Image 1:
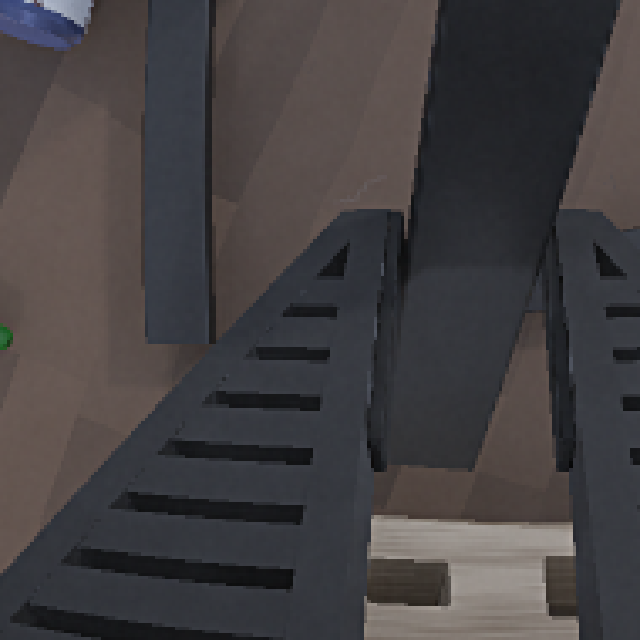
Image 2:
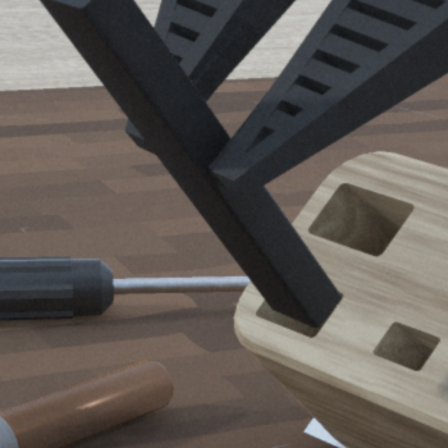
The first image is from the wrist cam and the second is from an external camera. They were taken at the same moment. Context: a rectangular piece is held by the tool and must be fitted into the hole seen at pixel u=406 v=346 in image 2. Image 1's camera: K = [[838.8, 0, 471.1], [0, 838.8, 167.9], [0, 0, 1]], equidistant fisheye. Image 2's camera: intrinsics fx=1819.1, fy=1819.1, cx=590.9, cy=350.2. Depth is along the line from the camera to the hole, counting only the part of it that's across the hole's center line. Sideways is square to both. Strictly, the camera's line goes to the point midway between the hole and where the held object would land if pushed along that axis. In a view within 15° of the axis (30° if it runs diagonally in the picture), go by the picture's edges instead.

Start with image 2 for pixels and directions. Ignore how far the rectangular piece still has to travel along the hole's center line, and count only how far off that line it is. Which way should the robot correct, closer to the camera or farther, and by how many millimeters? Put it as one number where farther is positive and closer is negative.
+3 mm

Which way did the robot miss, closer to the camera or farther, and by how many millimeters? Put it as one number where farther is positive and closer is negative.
-3 mm

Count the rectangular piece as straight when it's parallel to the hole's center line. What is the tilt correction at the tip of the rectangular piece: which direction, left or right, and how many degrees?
Right, 4.6°

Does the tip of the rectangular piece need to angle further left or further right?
Further right

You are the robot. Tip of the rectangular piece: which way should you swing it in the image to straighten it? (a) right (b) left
a

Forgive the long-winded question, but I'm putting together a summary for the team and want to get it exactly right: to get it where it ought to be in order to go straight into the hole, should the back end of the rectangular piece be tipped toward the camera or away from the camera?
Toward

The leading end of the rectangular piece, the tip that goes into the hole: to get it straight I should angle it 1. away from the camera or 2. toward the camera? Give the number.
1

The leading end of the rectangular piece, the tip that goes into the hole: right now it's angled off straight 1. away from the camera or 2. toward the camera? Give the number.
2

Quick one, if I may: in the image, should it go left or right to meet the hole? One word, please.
right

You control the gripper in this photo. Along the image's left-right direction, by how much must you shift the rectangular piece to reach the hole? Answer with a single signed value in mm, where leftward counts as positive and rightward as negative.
-8 mm

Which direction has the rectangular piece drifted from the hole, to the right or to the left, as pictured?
It has drifted to the left.
